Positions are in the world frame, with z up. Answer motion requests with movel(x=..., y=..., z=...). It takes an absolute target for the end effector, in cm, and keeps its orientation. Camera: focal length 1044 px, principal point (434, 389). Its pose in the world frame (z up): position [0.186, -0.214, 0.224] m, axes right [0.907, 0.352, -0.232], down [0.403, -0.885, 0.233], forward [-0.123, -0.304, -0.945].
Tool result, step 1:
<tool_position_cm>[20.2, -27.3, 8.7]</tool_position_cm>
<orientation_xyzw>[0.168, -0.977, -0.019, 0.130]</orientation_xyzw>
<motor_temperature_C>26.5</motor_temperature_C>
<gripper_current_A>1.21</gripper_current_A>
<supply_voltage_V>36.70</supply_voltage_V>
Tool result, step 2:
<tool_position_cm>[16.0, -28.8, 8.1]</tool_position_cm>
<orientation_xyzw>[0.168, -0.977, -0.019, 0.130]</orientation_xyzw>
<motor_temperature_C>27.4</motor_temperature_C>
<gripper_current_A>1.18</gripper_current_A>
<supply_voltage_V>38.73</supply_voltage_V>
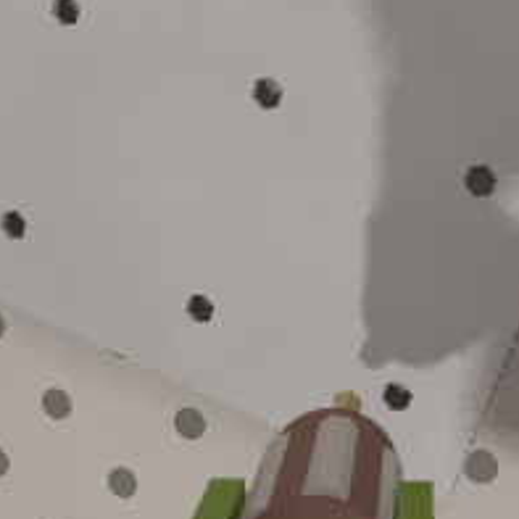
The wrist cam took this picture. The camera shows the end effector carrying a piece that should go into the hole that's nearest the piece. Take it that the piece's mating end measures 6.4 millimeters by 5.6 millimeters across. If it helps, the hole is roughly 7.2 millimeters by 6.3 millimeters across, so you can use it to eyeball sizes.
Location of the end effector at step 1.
[20.2, -27.3, 8.7]
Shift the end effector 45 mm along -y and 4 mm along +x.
movel(x=16.4, y=-33.3, z=8.1)
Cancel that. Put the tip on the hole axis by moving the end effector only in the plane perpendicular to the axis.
movel(x=16.6, y=-28.8, z=8.1)
